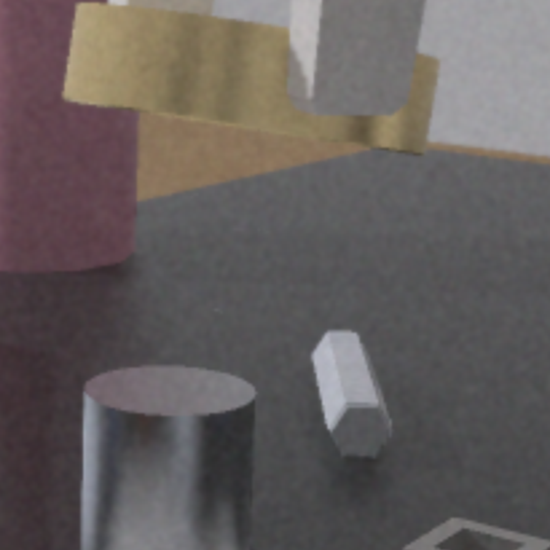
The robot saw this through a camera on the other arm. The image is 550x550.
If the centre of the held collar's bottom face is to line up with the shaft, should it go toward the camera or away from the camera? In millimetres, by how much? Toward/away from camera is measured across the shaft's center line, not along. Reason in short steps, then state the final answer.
Lower end at (243, 128), shaft at (170, 389)
Gap along the axis ≈ 35.6 mm
Pushed straight on, it lands at (232, 429)
Its miss has a component of 37.7 px toward the camera
Scale that way ≈ 2.45 px/mm
Offset = 37.7 / 2.45 = 15.4 mm
Final answer: away, 15.4 mm

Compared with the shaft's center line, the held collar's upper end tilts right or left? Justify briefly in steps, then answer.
Lower end at (243, 128)
10 mm back along its center line: (256, 40)
If it were straight, that would be at (246, 39)
The difference has a component of 11.0 px right
At about 8.9 px/mm, that's 11.0 / 8.9 = 1.2 mm
Its upper end leans asin(1.2 / 10) = 7° that way, so its lower end points left
Final answer: right

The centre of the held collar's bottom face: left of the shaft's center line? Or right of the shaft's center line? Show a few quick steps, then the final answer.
Lower end at (243, 128), shaft at (170, 389)
Gap along the axis ≈ 35.6 mm
Pushed straight on, it lands at (232, 429)
Its miss has a component of 63.5 px right
Scale that way ≈ 8.24 px/mm
Offset = 63.5 / 8.24 = 7.7 mm
Final answer: right

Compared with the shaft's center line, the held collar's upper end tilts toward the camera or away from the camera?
away
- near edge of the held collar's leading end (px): (250, 129)
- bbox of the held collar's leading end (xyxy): [63, 100, 423, 156]
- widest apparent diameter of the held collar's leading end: 365 px
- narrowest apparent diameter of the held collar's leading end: 1 px
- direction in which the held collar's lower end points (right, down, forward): [-0.15, 0.99, 0.06]
